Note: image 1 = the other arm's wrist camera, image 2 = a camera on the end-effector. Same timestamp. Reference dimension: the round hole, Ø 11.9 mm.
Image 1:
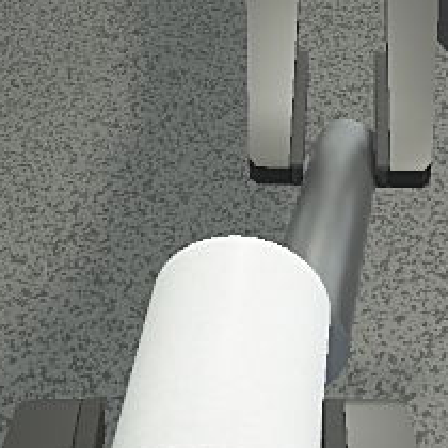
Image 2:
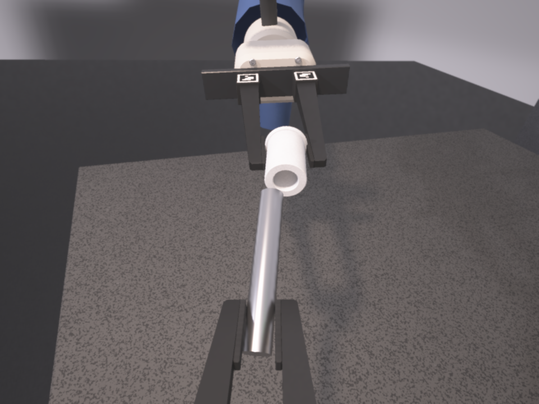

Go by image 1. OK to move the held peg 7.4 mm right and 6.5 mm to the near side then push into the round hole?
Not yet. That move goes the wrong way. Tilt the held peg's rear end 4° left and 16° to the near side, pivoting on its leading end. Move the held peg 7.4 mm left and 6.5 mm to the near side. Then slide it straight in.
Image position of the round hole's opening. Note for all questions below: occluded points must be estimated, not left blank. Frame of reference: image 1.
x=241, y=304
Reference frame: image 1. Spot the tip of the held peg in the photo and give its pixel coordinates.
x=300, y=345
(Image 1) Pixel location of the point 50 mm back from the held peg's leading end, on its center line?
x=336, y=196
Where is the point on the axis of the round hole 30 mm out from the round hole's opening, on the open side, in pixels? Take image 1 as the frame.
x=266, y=154
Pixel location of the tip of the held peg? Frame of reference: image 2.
x=271, y=194
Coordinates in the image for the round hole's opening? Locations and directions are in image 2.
x=285, y=180
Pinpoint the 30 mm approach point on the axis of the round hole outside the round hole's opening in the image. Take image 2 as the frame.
x=284, y=225
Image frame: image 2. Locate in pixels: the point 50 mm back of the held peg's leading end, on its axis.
x=262, y=295
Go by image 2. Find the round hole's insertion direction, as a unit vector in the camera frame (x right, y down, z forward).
[0.05, -0.66, 0.75]
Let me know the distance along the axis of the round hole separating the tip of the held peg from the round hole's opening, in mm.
1.8 mm
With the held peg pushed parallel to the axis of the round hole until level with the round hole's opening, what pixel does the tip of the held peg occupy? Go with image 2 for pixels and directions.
x=271, y=192
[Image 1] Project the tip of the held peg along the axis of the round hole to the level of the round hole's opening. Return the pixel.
x=299, y=356
